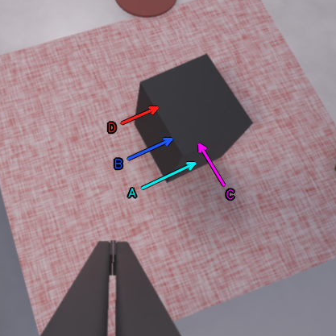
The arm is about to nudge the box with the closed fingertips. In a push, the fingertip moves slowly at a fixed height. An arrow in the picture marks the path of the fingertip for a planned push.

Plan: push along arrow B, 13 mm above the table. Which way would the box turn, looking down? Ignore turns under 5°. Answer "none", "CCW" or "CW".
none
